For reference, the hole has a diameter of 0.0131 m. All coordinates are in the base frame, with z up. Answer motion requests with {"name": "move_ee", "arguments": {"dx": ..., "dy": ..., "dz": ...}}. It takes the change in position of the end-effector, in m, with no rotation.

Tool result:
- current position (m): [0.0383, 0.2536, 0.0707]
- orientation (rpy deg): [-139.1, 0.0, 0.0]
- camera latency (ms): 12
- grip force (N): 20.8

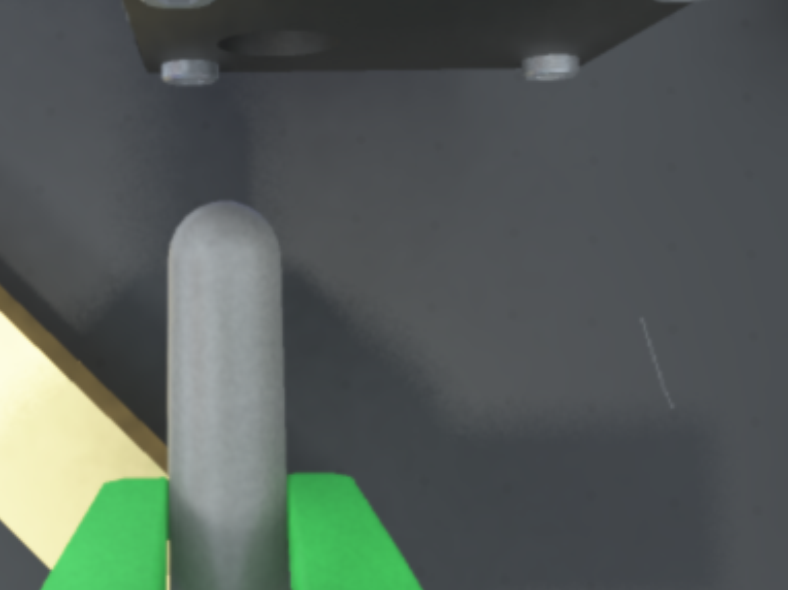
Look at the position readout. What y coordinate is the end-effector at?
0.2536 m
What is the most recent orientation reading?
[-139.1, 0.0, 0.0]
